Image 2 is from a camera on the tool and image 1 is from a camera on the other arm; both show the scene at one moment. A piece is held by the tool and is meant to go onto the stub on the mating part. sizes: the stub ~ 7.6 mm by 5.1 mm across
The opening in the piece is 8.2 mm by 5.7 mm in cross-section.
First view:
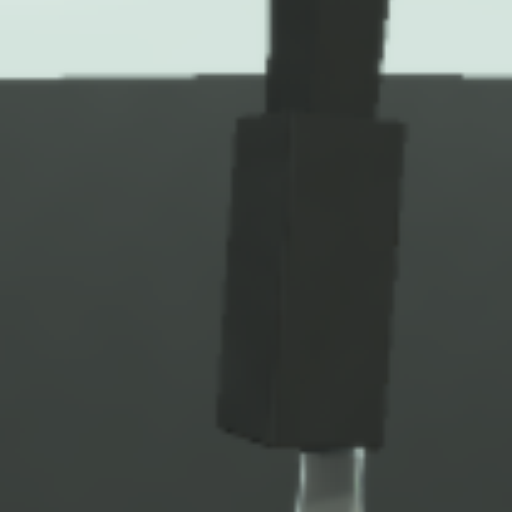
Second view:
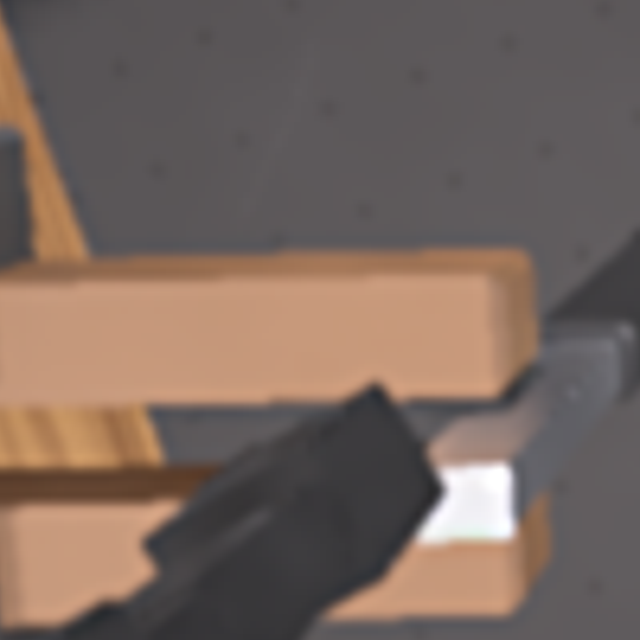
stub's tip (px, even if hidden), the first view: (334, 432)
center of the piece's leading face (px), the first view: (297, 438)
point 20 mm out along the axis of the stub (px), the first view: (351, 189)
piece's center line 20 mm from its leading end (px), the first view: (314, 181)
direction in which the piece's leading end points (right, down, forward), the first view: [-0.07, 0.99, 0.12]
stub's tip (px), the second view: (452, 507)
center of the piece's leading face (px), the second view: (343, 477)
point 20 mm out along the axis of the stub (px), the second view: (391, 575)
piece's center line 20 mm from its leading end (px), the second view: (281, 541)
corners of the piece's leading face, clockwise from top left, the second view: (232, 461), (380, 376), (454, 494), (307, 577)
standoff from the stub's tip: 0.04 cm
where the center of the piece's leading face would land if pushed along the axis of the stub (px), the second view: (345, 476)
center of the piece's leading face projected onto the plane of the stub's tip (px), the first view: (297, 443)
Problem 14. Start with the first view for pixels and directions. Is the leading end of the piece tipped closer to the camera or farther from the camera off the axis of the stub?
closer
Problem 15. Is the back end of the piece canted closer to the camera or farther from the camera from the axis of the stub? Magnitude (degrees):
2° farther
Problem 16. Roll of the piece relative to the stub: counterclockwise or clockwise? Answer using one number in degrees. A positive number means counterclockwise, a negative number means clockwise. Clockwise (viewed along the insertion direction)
28
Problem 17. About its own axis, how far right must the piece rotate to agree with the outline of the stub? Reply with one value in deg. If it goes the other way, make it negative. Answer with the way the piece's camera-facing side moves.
-28
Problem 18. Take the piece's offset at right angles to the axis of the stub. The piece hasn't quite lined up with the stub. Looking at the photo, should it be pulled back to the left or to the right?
It should be pulled back to the right.
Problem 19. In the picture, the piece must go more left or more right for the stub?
More right
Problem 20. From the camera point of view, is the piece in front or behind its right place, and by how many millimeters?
In front, 7.1 mm
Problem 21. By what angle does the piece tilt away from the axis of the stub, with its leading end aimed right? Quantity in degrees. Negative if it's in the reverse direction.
0
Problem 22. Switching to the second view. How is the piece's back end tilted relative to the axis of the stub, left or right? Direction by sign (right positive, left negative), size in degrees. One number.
2
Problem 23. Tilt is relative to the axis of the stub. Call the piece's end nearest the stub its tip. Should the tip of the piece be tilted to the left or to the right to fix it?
The tip should be tilted to the right.
